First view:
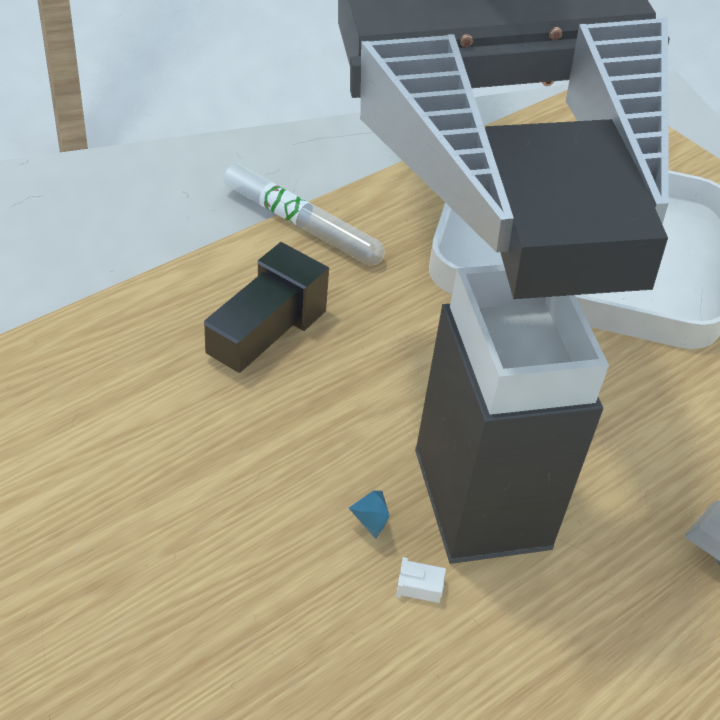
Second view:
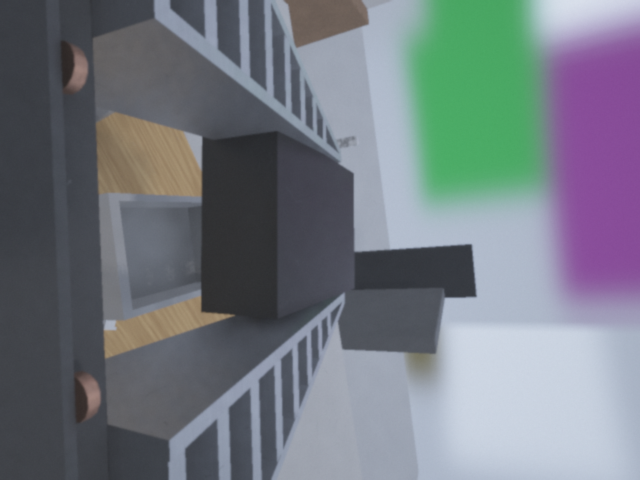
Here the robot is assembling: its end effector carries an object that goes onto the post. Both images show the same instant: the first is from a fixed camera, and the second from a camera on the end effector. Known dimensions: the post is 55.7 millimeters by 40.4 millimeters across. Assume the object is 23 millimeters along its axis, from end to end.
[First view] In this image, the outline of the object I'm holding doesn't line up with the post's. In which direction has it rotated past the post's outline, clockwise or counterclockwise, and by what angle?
Clockwise, 5°.
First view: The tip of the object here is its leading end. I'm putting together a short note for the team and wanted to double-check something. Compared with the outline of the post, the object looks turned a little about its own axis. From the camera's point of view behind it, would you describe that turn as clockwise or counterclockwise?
Clockwise
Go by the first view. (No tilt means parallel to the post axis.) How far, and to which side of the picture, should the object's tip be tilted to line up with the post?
3° to the left
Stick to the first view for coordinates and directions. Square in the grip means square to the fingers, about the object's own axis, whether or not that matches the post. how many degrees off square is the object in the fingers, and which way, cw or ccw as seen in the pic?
3° cw
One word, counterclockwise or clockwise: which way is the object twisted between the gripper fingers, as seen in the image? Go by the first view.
clockwise
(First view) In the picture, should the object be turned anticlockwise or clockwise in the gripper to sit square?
anticlockwise
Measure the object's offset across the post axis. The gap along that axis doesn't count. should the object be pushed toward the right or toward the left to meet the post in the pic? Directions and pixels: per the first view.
toward the left
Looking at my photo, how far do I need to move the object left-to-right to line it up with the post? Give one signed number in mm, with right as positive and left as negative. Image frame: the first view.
-3 mm
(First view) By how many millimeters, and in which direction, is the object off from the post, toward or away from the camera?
3 mm away from the camera
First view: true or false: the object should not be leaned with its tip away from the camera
true
